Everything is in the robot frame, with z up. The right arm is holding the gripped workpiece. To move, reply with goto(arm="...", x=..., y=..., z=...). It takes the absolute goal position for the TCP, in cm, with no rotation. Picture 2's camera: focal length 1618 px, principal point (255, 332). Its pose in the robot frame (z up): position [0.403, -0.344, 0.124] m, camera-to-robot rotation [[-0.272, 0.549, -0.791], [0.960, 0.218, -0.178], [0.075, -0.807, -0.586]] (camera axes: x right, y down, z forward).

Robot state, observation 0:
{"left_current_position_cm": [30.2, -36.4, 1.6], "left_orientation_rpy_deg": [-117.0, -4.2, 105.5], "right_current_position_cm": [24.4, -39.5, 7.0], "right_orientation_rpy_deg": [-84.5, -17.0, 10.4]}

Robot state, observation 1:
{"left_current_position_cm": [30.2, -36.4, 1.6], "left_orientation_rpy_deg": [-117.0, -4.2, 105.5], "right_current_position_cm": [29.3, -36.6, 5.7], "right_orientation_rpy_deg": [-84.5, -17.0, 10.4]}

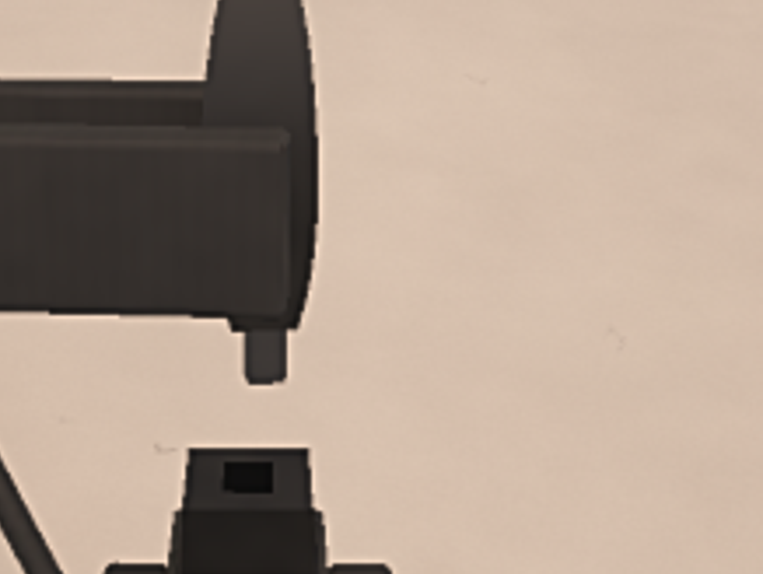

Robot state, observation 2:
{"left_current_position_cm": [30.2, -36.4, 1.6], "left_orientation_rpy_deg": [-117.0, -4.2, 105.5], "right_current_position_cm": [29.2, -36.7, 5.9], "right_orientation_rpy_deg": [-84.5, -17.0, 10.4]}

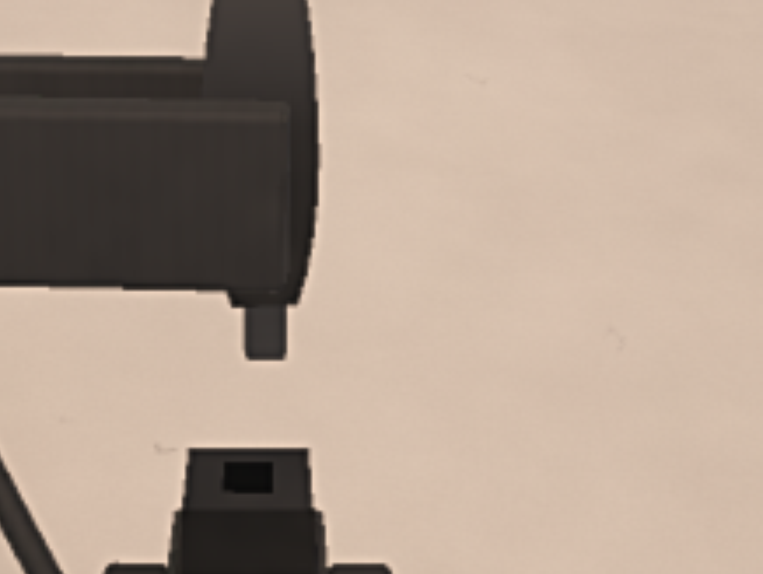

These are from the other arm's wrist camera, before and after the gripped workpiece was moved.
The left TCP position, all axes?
[30.2, -36.4, 1.6]
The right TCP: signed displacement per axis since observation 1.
[-0.1, -0.1, 0.2]
